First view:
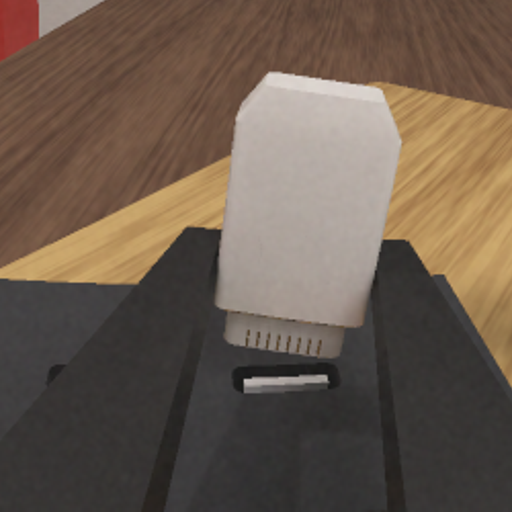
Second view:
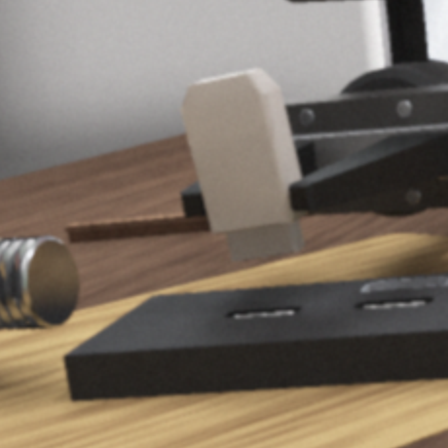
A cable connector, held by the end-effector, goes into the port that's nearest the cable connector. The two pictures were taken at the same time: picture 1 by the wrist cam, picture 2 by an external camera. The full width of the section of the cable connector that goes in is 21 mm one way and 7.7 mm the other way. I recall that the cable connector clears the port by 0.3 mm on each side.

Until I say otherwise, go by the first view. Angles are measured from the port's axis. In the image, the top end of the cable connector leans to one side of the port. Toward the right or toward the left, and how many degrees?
Toward the right, 5°
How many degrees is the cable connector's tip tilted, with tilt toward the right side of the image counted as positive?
-5°
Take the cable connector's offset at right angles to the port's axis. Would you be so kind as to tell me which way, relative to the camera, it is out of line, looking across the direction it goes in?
Toward the camera
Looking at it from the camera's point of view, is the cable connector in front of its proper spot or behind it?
front
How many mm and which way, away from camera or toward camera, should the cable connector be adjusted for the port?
6.4 mm away from the camera.
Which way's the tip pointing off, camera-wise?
Toward the camera.
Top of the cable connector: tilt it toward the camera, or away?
Toward
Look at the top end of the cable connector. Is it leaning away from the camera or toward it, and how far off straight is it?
Away from the camera, 3 degrees
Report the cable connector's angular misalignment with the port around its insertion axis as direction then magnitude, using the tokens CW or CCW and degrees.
CW 10
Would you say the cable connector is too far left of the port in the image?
Yes
